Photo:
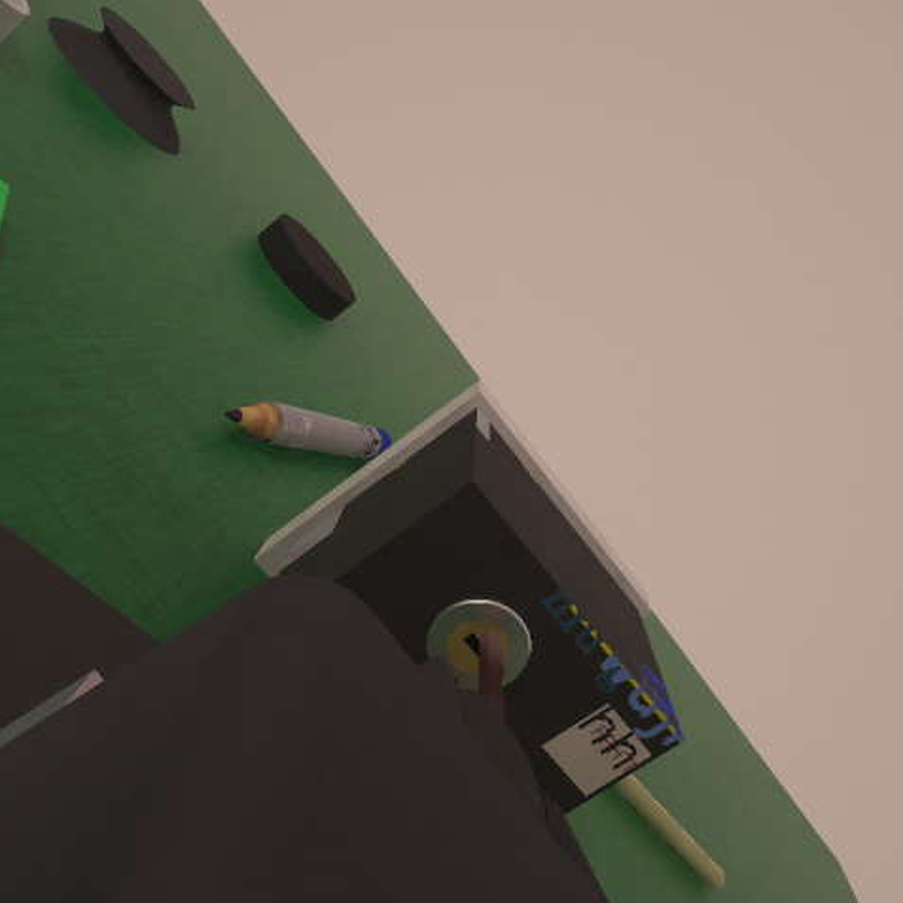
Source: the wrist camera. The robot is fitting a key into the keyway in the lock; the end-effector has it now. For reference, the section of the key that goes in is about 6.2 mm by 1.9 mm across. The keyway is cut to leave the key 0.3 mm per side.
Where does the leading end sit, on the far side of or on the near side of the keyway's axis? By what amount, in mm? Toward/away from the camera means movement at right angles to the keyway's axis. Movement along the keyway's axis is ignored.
Near side, 4 mm
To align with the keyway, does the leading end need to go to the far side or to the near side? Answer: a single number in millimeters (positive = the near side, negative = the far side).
-4
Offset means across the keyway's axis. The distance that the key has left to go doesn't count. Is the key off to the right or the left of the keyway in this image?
The right
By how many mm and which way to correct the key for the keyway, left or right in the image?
3 mm left
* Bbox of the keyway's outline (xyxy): [462, 632, 494, 663]
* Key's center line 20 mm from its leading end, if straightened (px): (493, 695)
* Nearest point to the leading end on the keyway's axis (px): (478, 654)
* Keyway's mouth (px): (478, 648)
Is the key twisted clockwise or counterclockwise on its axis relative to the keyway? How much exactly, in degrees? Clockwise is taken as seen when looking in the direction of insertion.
Clockwise, 4 degrees
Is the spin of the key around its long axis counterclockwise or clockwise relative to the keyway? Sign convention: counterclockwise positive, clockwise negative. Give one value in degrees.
-4
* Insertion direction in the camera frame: [-0.01, -0.30, 0.95]
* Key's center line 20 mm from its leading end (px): (493, 695)
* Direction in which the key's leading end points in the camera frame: [-0.01, -0.30, 0.95]
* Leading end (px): (493, 635)
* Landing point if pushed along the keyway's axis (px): (493, 628)
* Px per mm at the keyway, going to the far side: 4.5
